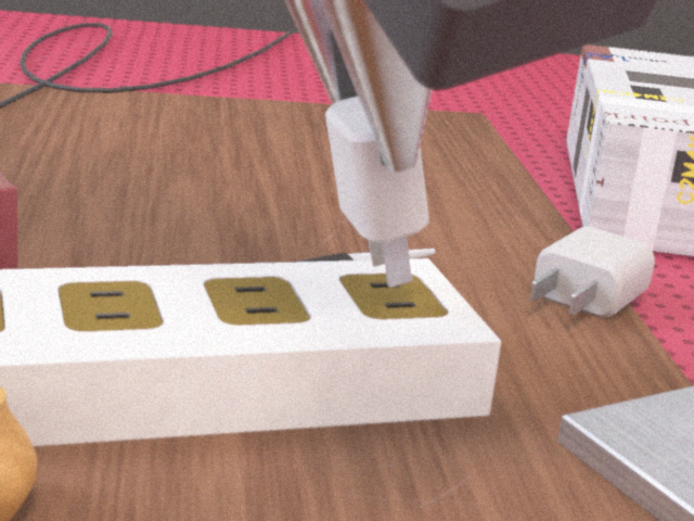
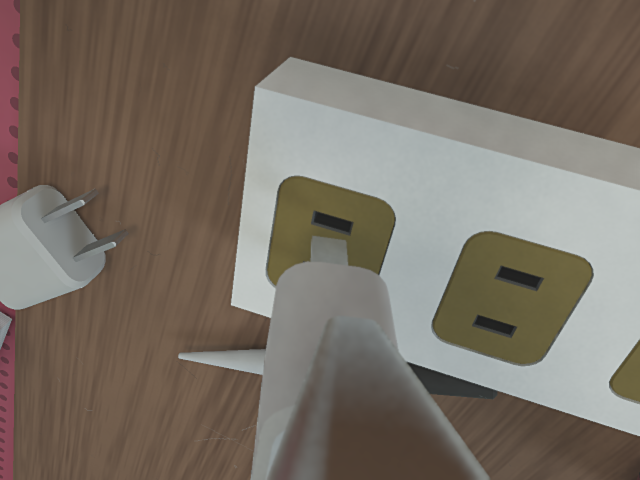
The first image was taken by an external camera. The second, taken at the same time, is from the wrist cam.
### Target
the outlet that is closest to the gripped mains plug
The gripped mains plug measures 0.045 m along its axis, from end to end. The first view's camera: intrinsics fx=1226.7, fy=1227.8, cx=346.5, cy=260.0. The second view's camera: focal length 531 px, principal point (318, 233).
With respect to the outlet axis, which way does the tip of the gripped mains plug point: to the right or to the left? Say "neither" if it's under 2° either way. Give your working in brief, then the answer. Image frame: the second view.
Tip at (322, 267)
10 mm back along its center line: (323, 301)
If it were straight, that would be at (308, 299)
The difference has a component of 13.8 px to the right
At about 5.68 px/mm, that's 13.8 / 5.68 = 2.4 mm
Its rear end leans asin(2.4 / 10) = 14° that way, so its tip points to the left
Answer: left
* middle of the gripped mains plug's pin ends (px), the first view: (392, 273)
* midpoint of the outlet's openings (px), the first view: (392, 294)
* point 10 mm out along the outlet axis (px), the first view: (396, 259)
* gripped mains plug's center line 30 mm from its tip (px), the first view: (377, 168)
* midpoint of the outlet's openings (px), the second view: (326, 248)
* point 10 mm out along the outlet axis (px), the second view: (313, 278)
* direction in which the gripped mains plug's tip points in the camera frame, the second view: [0.00, -0.55, 0.83]
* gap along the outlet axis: 6.1 mm
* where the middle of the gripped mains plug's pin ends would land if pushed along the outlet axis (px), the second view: (330, 249)
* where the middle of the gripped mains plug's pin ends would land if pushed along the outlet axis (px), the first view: (389, 295)
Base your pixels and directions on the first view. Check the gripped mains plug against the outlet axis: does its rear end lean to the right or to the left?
left
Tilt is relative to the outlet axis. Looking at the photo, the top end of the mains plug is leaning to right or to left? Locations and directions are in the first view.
left
